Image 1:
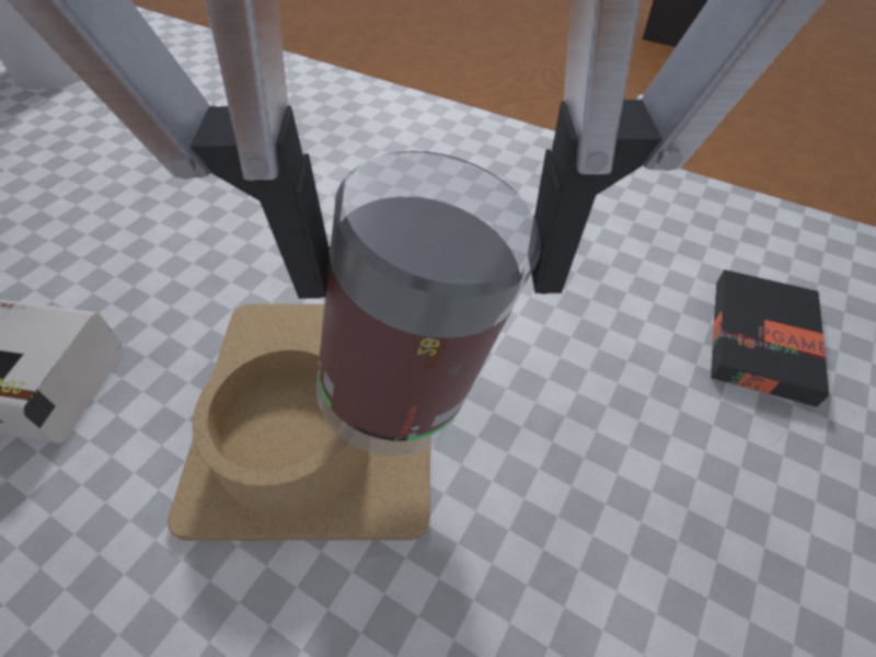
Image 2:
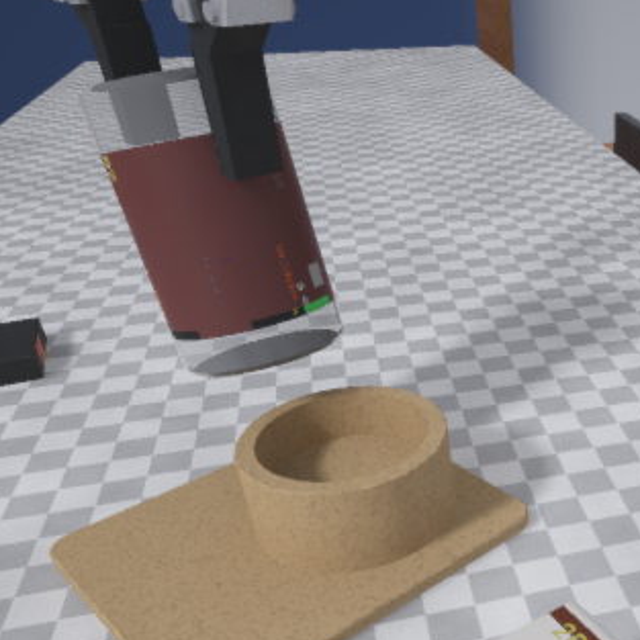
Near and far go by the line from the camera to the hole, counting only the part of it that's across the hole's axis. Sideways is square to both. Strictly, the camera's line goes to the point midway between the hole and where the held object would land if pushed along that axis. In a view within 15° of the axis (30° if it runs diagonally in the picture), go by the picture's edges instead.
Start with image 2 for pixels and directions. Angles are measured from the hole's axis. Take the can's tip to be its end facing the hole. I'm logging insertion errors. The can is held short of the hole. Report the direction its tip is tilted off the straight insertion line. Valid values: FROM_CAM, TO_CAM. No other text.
TO_CAM
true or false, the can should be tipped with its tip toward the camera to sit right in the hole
false
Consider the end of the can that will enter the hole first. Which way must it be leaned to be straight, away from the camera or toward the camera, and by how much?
Away from the camera, 12°
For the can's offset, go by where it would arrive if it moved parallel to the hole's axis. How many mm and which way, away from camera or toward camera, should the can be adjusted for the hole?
40.8 mm toward the camera.
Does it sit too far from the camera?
Yes.
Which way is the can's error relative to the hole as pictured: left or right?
Left
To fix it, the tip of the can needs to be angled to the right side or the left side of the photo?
It needs to be angled to the left side.
